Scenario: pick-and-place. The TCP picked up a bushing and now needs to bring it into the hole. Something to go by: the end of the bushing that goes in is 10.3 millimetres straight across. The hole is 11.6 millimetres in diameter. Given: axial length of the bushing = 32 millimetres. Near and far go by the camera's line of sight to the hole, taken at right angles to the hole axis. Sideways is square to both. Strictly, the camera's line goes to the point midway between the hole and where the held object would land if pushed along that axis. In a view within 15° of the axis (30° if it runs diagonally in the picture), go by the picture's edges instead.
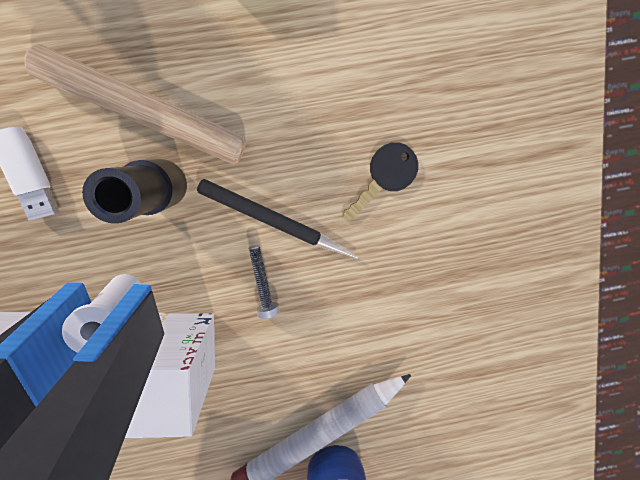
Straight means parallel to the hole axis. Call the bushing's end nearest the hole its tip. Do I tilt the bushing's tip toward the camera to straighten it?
Yes.
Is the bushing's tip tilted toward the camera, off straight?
No.
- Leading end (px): (125, 288)
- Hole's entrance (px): (111, 196)
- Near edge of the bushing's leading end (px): (138, 280)
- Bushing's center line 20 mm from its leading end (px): (107, 312)
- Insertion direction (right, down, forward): [-0.09, -0.24, 0.97]
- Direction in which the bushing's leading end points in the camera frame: [-0.24, -0.22, 0.94]
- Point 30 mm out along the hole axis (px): (56, 210)
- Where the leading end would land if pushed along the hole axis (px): (130, 284)
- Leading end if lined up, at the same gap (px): (106, 197)
